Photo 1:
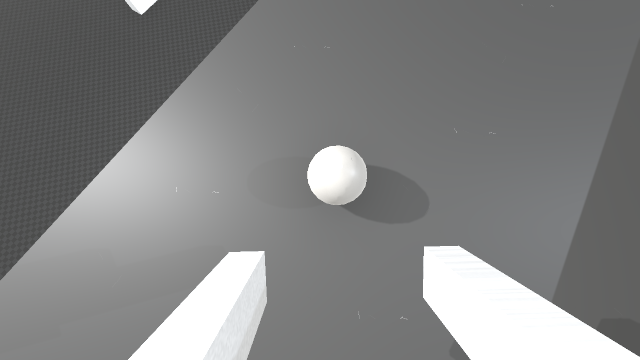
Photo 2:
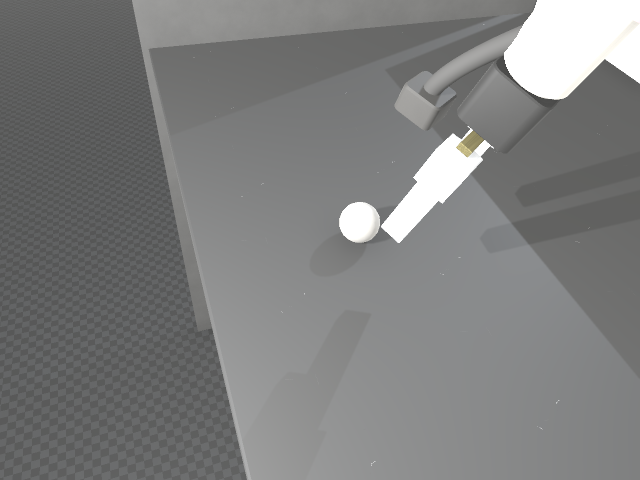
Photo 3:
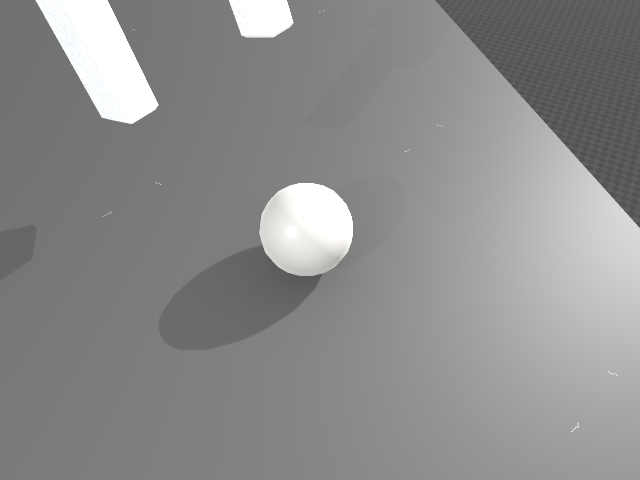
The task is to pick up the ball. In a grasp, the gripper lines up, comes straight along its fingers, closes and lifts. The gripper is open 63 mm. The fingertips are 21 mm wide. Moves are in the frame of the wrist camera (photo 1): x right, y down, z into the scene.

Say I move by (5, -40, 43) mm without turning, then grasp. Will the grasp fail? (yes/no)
yes

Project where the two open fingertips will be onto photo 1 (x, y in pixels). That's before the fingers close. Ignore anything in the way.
(291, 176) and (396, 174)

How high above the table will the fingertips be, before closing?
46 mm

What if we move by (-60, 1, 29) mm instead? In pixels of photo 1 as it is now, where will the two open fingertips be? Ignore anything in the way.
(167, 253) and (285, 250)

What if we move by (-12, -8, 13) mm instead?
(245, 247) and (382, 243)

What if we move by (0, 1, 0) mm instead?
(266, 277) and (421, 272)

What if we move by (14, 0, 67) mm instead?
(309, 234) and (398, 232)
